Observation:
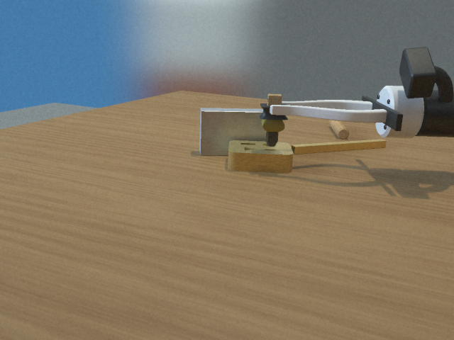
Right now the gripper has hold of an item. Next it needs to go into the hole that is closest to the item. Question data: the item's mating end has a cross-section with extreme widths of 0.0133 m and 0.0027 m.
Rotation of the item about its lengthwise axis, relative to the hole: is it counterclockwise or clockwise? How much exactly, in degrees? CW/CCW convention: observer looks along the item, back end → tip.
Hard to tell from this view: somewhere between 23° clockwise and 16° counterclockwise. I'd look again from closer, or from another side.
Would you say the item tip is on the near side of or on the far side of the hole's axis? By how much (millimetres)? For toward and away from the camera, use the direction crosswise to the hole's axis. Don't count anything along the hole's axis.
Hard to tell from this view: somewhere between 19.0 mm to the near side and 1.0 mm to the far side. A closer look or another angle would help.
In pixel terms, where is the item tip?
[271, 146]
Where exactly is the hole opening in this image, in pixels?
[270, 149]
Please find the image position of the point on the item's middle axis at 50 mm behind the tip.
[274, 101]
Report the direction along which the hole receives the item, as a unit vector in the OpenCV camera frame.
[-0.04, 0.96, 0.29]
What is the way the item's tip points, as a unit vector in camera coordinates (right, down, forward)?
[-0.03, 0.94, 0.33]
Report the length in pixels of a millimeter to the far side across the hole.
0.2
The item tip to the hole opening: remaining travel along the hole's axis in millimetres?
5.3 mm
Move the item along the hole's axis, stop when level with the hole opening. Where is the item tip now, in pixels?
[271, 151]
